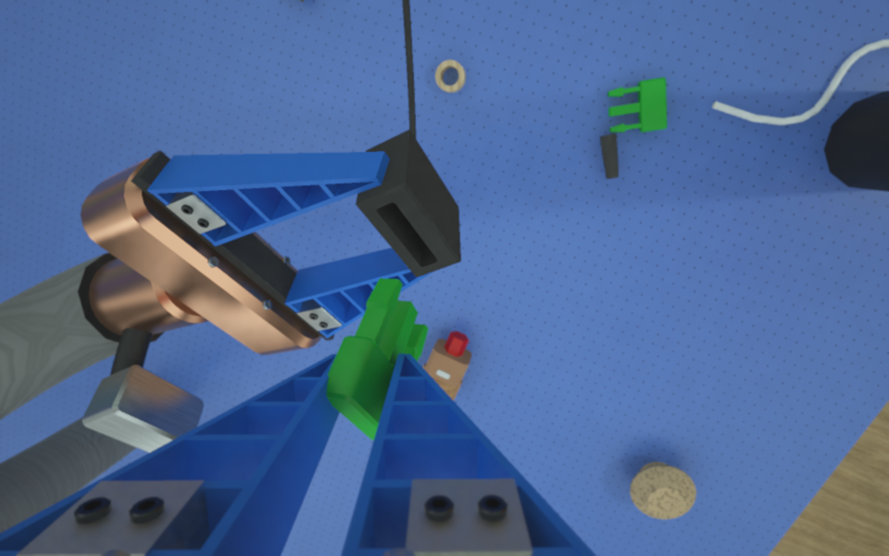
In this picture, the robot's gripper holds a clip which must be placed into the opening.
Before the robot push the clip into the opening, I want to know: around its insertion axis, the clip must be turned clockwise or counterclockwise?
Counterclockwise

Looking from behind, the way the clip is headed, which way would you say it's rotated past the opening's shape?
Clockwise.

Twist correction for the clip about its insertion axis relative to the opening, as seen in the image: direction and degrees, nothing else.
counterclockwise 12°

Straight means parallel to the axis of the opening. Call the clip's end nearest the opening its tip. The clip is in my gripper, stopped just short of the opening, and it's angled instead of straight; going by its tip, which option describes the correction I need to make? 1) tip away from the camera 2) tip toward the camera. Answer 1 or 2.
1

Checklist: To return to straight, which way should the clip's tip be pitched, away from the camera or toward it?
The tip should be pitched 10° away from the camera.

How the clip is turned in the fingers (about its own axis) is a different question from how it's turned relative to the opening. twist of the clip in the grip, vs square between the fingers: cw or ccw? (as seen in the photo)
ccw

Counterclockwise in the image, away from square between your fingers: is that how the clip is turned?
Yes

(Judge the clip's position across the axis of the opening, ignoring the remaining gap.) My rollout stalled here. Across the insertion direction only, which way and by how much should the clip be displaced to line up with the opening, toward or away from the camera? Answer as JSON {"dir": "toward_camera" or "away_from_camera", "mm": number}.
{"dir": "toward_camera", "mm": 2.1}

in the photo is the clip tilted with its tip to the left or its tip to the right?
right

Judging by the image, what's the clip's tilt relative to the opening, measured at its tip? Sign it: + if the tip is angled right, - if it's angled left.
15°

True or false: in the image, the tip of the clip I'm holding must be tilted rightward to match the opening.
False
